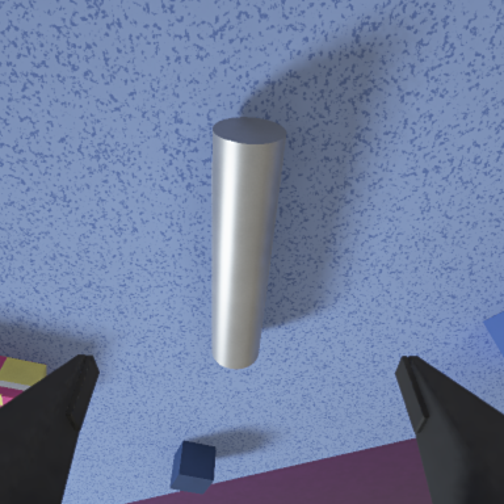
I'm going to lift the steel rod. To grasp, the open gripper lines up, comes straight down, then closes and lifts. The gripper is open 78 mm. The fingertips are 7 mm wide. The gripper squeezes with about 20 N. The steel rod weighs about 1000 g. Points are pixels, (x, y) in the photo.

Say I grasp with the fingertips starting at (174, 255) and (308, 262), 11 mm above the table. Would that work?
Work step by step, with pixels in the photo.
Way in: clear.
The fingers overlap it by 22 mm from their tips.
Width at the pads: 32 mm
Once gripped, the pads press on it head-on.
Weight: about 1000 g
Center of mass: (240, 264), 0 mm horizontally from the middle of where it's gripped
The pads can hold that.
Answer: Yes
